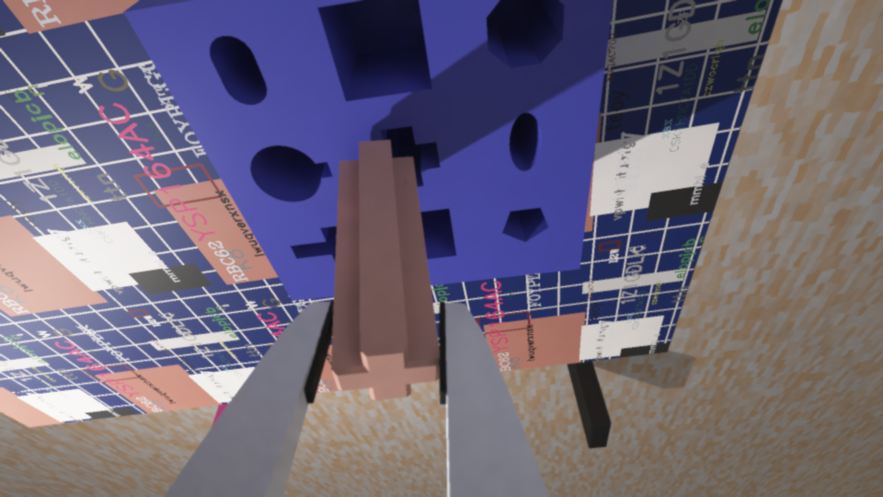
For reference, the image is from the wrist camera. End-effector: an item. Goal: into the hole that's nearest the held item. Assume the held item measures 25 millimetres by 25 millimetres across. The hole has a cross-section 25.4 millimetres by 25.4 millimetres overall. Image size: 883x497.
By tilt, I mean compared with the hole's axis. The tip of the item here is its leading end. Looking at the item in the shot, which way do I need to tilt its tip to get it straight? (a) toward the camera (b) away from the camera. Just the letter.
b
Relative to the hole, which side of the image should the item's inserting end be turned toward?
Right
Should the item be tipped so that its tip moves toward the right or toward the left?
Its tip should move toward the right.
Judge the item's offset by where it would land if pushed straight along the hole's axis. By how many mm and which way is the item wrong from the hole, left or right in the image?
8.8 mm left
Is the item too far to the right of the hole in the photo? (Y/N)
N
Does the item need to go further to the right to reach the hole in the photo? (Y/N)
Y
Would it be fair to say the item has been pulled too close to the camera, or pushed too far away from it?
pushed
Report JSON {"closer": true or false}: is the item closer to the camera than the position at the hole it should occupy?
{"closer": false}
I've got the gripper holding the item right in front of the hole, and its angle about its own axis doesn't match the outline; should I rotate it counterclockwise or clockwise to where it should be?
Rotate it 8.6° counterclockwise.
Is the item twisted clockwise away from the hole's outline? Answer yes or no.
Yes
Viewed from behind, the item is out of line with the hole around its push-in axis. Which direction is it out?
Clockwise
